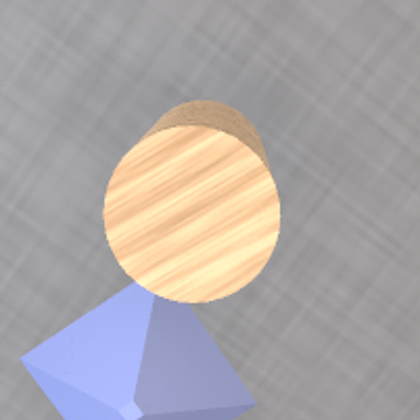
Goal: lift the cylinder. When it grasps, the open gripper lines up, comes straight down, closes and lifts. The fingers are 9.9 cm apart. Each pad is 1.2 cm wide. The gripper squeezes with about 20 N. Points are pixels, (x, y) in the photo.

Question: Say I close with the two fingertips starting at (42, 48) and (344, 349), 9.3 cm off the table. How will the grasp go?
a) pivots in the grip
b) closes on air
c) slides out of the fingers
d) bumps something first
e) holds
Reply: e
